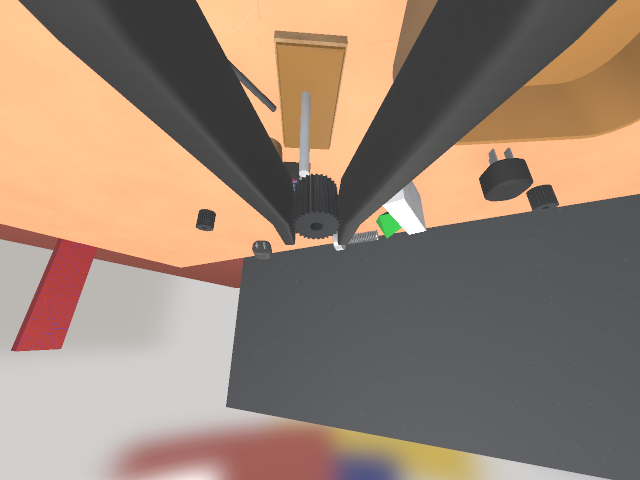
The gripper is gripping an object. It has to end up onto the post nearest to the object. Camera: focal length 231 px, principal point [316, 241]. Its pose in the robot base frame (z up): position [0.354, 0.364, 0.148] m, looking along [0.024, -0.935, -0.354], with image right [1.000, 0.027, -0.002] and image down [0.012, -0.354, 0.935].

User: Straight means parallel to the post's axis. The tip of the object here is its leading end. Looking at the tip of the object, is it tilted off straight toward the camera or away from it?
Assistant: Away
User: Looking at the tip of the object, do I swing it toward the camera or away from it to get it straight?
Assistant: Toward
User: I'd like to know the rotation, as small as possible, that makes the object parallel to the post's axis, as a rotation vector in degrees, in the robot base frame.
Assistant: [12, -1, 0]
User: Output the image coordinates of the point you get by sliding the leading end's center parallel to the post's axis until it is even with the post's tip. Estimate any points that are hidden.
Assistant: [316, 169]
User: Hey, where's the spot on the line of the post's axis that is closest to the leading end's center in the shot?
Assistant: [303, 193]
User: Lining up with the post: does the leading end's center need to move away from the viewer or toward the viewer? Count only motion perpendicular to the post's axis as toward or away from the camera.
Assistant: Away
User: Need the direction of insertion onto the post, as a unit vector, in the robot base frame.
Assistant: [0.00, 0.00, -1.00]
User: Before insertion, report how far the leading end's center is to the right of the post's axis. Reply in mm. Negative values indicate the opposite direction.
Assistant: 6.3
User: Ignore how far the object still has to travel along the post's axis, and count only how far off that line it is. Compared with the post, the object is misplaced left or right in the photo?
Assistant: Right
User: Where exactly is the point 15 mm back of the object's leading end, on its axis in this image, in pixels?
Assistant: [316, 213]
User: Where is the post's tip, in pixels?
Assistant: [304, 173]
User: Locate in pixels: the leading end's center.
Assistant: [315, 190]
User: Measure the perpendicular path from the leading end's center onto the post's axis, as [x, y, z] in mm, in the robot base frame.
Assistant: [-6.3, -3.7, 0.0]
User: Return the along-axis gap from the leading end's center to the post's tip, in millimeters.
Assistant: 12.5
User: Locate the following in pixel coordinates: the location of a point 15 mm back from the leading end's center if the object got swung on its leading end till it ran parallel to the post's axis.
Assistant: [315, 216]
